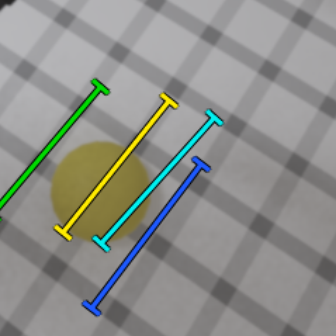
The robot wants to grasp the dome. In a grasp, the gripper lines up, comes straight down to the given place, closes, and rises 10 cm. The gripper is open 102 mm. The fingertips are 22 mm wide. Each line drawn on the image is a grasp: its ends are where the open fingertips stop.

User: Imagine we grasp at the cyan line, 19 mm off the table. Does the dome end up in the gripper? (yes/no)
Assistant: no
